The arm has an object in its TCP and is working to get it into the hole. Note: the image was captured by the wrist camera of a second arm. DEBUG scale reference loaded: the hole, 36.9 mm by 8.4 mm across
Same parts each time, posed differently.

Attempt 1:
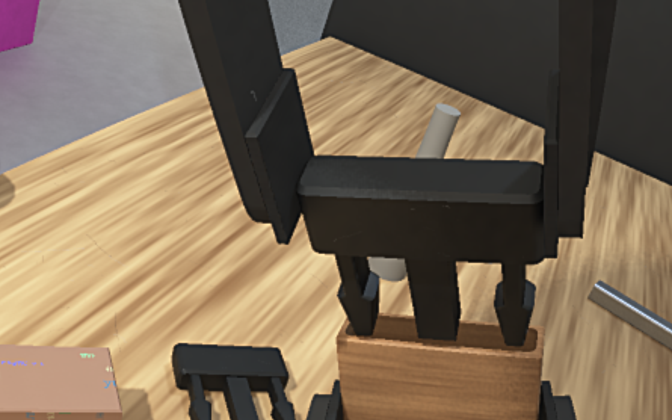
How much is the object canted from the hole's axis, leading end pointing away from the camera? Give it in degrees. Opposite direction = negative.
18
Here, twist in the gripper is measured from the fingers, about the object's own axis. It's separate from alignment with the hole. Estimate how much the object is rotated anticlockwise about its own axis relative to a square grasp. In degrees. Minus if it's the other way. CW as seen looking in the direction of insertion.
0
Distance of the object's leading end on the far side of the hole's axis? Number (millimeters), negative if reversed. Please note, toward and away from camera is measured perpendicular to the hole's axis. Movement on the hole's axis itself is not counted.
-2.9
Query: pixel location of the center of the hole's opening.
[441, 332]
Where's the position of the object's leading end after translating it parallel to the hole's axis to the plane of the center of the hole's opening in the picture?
[440, 341]
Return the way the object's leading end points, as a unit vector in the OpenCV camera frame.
[0.10, 0.79, 0.60]

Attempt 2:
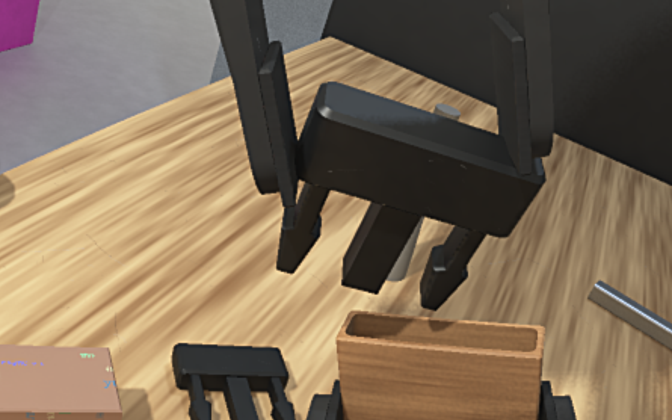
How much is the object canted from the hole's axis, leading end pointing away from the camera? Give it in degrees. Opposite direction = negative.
19
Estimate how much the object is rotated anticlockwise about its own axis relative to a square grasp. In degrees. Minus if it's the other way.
-6
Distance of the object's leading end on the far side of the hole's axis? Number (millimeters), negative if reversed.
2.1
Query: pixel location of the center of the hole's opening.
[441, 332]
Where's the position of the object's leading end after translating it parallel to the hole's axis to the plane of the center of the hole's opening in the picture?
[362, 329]
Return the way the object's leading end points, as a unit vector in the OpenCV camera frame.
[-0.39, 0.74, 0.55]

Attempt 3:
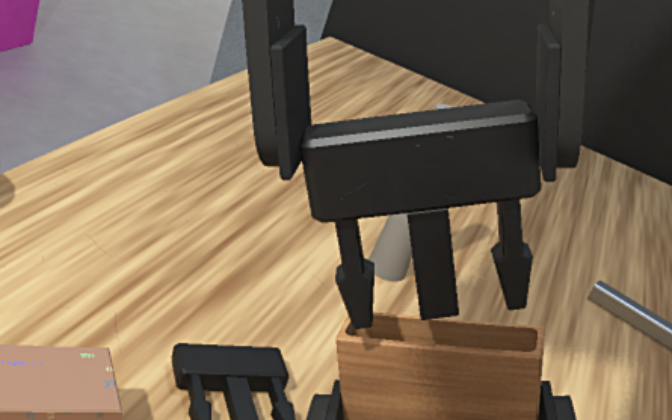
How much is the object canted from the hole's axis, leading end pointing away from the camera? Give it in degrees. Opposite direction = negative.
1
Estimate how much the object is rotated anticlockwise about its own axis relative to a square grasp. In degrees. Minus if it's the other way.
6
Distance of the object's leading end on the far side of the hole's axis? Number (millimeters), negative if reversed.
-2.5
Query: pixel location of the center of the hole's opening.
[441, 332]
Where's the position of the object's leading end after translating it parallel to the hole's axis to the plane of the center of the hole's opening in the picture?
[439, 339]
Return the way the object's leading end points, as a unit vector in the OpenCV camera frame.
[0.10, 0.93, 0.35]

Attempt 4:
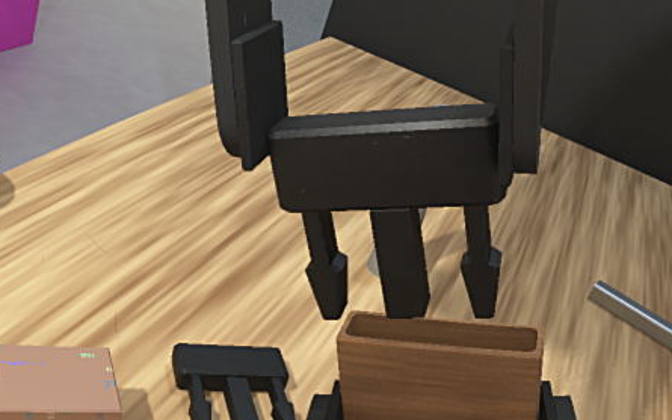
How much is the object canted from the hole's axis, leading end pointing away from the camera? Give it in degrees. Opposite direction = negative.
0
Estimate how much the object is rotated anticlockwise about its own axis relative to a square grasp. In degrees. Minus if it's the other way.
2
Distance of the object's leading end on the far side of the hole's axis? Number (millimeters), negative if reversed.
-3.3
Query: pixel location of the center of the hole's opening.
[441, 332]
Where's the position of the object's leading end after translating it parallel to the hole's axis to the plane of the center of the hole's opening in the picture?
[410, 342]
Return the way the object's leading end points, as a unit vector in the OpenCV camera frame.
[0.11, 0.94, 0.34]

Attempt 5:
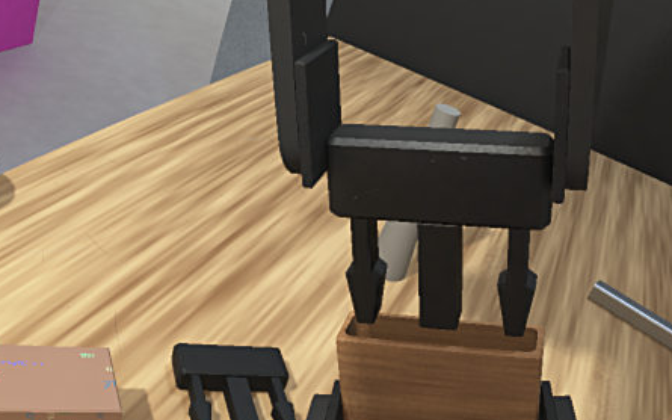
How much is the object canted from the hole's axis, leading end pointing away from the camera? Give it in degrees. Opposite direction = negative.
0
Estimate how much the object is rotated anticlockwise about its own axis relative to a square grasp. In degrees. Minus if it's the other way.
0
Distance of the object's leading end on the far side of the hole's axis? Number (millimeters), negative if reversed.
0.0
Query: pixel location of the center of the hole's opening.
[441, 332]
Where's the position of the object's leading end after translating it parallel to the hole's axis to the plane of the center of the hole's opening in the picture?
[441, 332]
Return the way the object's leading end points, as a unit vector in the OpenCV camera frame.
[0.01, 0.94, 0.33]

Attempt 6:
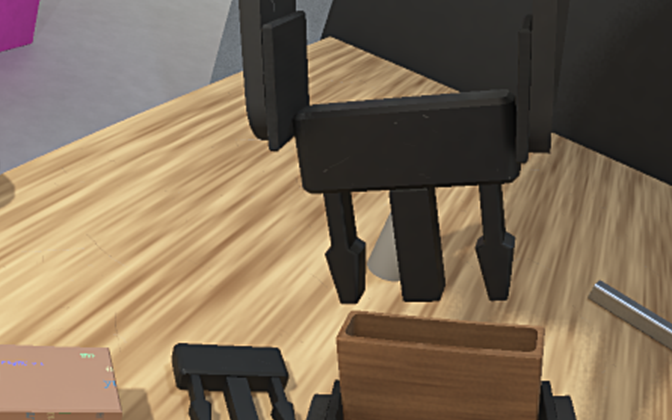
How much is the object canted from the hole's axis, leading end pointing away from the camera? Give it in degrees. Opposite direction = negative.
-6
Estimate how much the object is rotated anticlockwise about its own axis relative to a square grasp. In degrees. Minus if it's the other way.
0
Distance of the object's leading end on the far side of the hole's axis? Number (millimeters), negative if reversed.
1.2
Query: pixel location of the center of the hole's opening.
[441, 332]
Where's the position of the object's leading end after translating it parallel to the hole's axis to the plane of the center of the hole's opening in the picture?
[425, 329]
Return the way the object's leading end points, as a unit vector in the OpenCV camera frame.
[0.11, 0.97, 0.23]

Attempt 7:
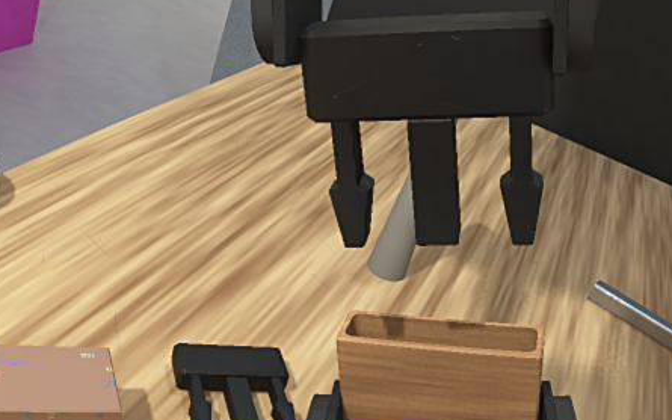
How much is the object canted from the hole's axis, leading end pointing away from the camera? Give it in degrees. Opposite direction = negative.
0
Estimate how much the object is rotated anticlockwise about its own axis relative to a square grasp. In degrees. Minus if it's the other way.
5
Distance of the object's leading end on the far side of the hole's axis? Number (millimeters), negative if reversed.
-7.0
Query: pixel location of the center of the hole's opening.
[441, 332]
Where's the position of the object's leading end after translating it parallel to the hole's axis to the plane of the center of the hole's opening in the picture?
[440, 353]
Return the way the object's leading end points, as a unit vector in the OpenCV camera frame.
[0.06, 0.94, 0.33]

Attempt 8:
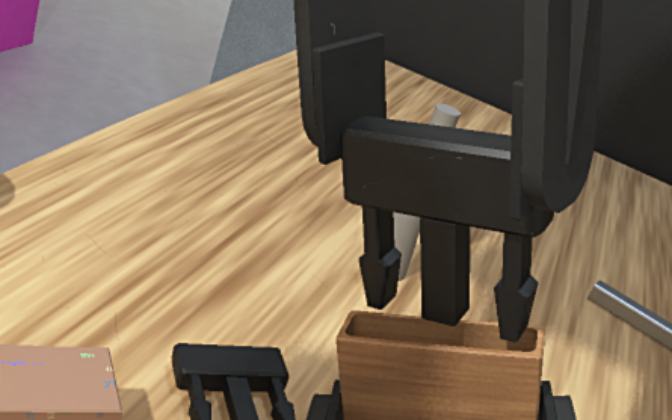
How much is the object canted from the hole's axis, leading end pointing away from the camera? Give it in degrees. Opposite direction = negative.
0
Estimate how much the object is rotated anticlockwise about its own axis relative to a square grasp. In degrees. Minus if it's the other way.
12
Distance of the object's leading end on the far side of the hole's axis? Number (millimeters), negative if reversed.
3.4
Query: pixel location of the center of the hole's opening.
[441, 332]
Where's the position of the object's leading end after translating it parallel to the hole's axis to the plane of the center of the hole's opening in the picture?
[445, 323]
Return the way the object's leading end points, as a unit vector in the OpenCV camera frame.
[0.01, 0.94, 0.33]
